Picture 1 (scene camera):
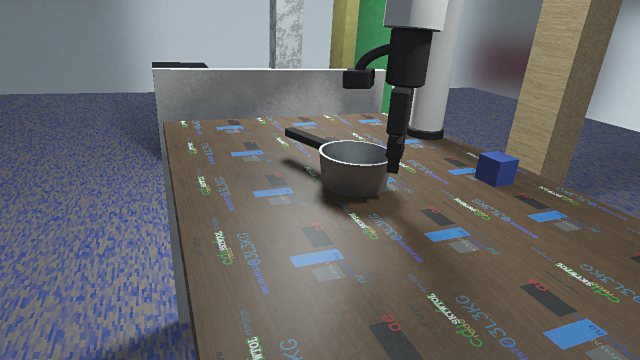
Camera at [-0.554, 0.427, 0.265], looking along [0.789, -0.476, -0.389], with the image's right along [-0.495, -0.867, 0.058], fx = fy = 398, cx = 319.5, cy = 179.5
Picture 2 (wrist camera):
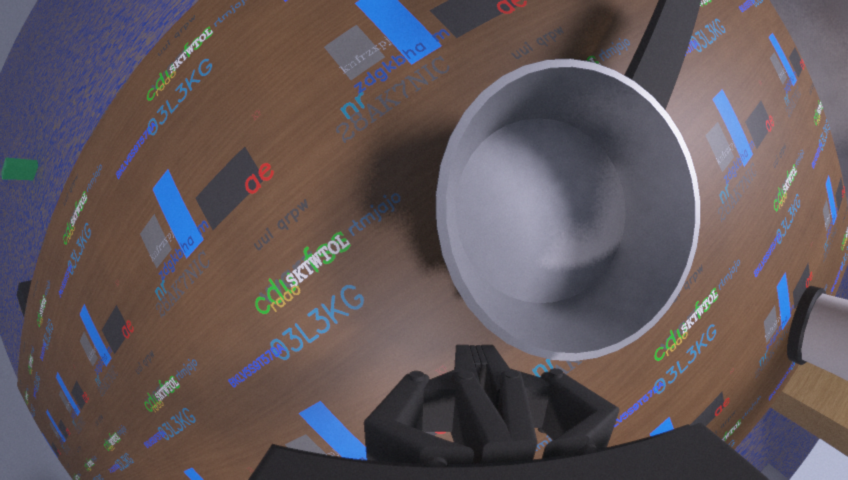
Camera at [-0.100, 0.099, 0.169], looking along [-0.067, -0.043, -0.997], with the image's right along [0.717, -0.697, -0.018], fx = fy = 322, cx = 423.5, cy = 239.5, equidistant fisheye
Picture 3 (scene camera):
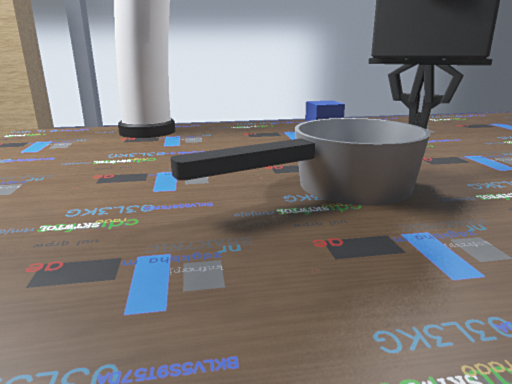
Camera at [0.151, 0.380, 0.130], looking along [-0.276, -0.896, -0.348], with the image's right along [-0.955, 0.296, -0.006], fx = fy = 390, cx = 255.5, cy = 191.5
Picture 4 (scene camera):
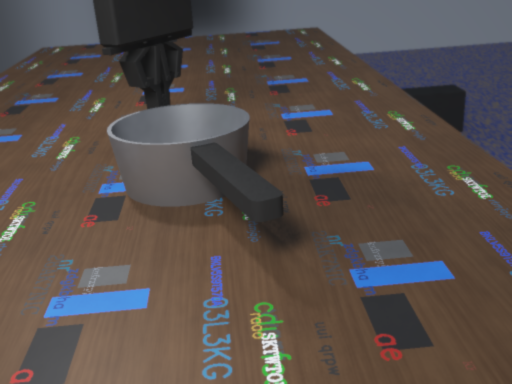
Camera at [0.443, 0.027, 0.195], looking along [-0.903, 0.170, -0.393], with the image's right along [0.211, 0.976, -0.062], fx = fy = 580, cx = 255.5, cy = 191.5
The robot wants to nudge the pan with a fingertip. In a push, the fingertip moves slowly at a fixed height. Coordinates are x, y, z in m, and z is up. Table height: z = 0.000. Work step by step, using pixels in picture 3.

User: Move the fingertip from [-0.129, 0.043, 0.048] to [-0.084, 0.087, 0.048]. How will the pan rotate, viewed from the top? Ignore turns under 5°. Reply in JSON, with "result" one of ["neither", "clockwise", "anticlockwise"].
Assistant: Center of mass: [349, 165]
Path: [417, 129] to [407, 141]
Looking along the push, its line passes 0.049 m left of the center of mass.
Pushing on the left turns it clockwise.
Answer: {"result": "clockwise"}
